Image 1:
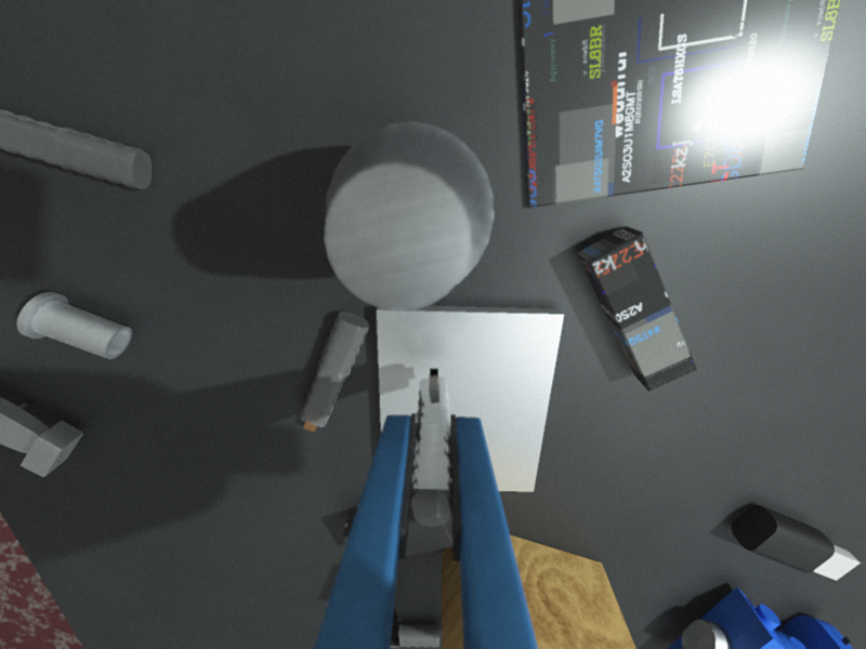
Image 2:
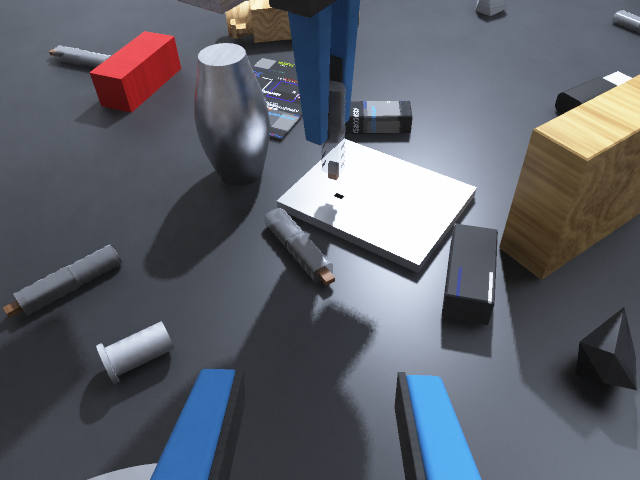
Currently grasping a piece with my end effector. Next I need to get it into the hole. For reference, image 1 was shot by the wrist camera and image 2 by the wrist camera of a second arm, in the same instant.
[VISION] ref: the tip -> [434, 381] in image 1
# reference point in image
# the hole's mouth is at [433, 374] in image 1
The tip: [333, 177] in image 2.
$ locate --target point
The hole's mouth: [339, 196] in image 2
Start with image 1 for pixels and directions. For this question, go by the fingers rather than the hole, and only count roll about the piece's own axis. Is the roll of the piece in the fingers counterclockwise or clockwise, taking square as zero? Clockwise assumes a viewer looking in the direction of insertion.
Counterclockwise

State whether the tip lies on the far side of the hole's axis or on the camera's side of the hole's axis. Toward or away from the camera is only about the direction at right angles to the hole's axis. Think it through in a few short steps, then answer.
Image 1: tip at [434, 381], hole at [433, 374]
Image 2: tip at [333, 177], hole at [339, 196]
Let g be the gap along the axis, d the offset away from image 1's camera, and s the offset to the right in image 1
s ≈ 0.3 mm
In image 1 it looks 2.1 mm out along the axis: 0.51 g + 0.86 d = 2.1
In image 2 it looks 8.6 mm out along the axis: 0.75 g - 0.35 d + 0.55 s = 8.6
Solving: g = 9.7 mm, d = -3.3 mm
Answer: Camera's side

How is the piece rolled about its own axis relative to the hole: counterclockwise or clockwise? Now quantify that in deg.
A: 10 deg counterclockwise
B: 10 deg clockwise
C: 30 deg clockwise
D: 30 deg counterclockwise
A

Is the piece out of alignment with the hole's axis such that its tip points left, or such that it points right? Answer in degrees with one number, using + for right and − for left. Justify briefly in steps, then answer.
Tip at [434, 381]
30 mm back along its center line: [432, 445]
If it were straight, that would be at [433, 444]
The difference has a component of 0.7 px left
At about 4.0 px/mm, that's 0.7 / 4.0 = 0.2 mm
Its rear end leans asin(0.2 / 30) = 0° that way
Answer: 0
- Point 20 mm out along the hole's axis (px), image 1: [433, 408]
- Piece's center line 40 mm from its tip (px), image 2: [332, 104]
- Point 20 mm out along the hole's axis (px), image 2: [338, 163]
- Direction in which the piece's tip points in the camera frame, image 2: [0.03, 0.70, 0.72]
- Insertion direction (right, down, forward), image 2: [0.03, 0.70, 0.71]
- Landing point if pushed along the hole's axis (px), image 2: [333, 193]
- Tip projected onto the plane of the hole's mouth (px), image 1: [434, 366]
